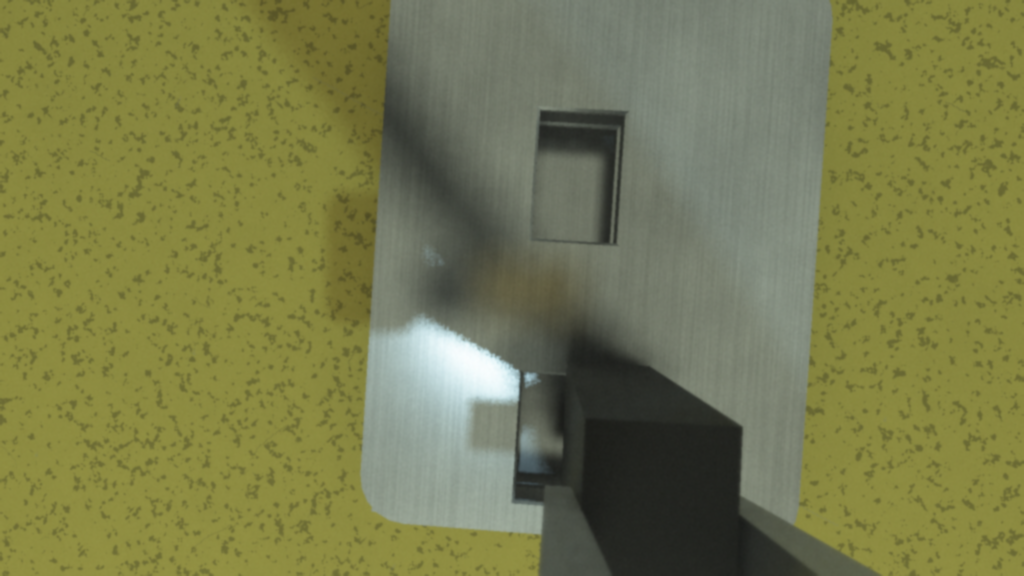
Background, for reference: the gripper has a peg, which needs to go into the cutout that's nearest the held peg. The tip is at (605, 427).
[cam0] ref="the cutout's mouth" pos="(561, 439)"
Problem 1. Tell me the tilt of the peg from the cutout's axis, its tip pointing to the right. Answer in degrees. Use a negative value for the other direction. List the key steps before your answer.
Tip at (605, 427)
50 mm back along its center line: (624, 469)
If it were straight, that would be at (630, 472)
The difference has a component of 5.3 px to the left
At about 4.51 px/mm, that's 5.3 / 4.51 = 1.2 mm
Its rear end leans asin(1.2 / 50) = 1° that way, so its tip points to the right
Final answer: 1
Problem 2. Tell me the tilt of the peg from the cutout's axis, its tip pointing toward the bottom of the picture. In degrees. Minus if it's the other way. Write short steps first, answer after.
Tip at (605, 427)
50 mm back along its center line: (624, 469)
If it were straight, that would be at (630, 472)
The difference has a component of 2.6 px toward the top of the picture
At about 4.48 px/mm, that's 2.6 / 4.48 = 0.6 mm
Its rear end leans asin(0.6 / 50) = 1° that way, so its tip points toward the bottom of the picture
Final answer: 1
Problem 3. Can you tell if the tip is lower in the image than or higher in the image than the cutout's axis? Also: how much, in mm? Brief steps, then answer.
Tip at (605, 427), cutout at (561, 439)
Gap along the axis ≈ 0.6 mm
Pushed straight in, it lands at (604, 426)
Its miss has a component of 13.4 px toward the top of the picture
Scale that way ≈ 3.35 px/mm
Offset = 13.4 / 3.35 = 4.0 mm
Final answer: 4.0 mm higher
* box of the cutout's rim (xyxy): [514, 372, 608, 507]
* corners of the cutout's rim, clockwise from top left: (522, 372), (608, 378), (599, 507), (514, 500)
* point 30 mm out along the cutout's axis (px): (566, 466)
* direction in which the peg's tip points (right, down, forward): [0.06, 0.01, 1.00]
